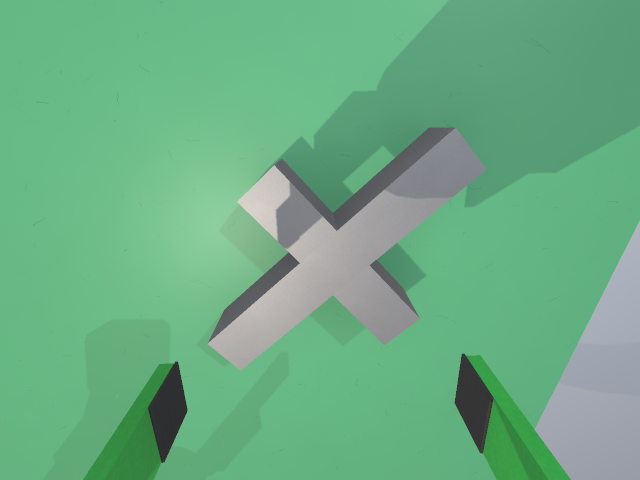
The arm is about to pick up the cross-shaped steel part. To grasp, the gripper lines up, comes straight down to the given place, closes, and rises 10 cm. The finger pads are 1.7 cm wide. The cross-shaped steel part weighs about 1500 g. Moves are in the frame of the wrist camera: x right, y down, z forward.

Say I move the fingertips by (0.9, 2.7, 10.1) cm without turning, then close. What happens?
The fingers miss it, and close on air.

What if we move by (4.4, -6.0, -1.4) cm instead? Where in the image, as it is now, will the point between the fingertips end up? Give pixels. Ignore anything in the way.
(514, 143)

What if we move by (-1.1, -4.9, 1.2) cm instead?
(285, 204)
